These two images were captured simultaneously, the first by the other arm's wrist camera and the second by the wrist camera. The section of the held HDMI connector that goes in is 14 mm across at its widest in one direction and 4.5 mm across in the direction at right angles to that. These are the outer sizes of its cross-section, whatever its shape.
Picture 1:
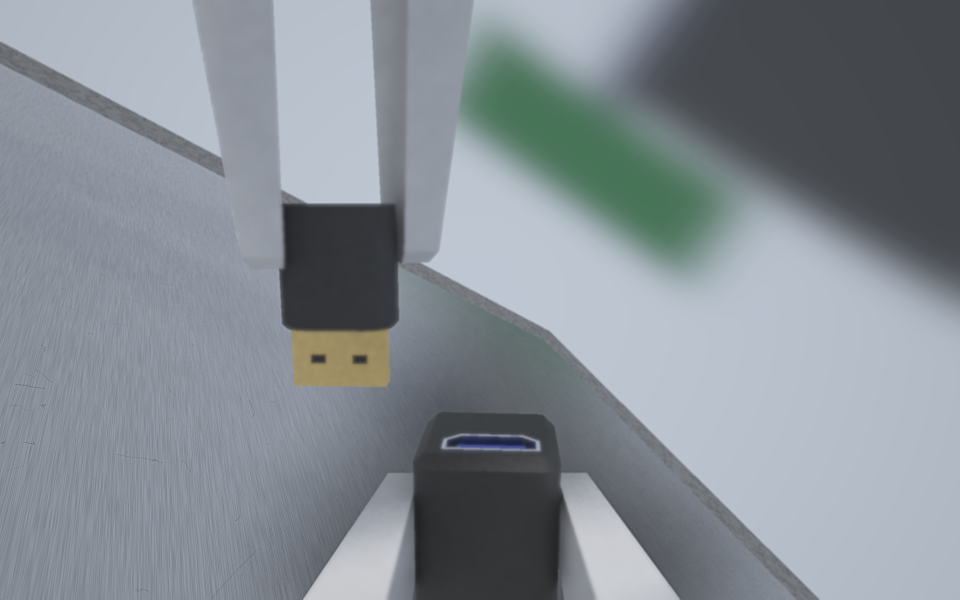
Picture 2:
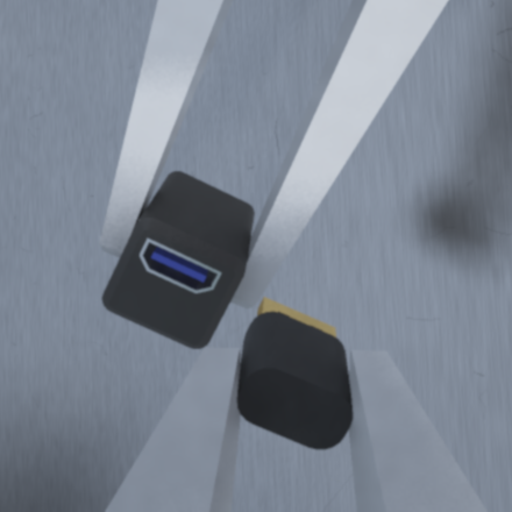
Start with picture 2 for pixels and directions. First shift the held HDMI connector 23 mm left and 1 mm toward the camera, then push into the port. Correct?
Yes. It's already straight, so go ahead.
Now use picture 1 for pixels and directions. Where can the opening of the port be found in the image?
[491, 442]
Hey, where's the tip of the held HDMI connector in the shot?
[343, 382]
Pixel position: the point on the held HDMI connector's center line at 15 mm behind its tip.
[340, 285]
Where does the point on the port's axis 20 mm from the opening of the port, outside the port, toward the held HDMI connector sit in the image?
[492, 321]
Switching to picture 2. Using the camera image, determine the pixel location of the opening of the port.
[178, 268]
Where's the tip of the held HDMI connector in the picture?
[294, 321]
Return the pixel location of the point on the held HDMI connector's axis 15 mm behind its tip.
[294, 365]
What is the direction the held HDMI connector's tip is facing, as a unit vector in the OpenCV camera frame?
[0.02, -0.24, 0.97]
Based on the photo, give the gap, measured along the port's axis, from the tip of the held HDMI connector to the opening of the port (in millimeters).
11
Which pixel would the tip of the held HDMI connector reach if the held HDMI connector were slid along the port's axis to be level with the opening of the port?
[294, 295]
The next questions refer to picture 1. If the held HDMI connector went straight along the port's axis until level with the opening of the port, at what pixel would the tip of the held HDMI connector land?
[346, 452]
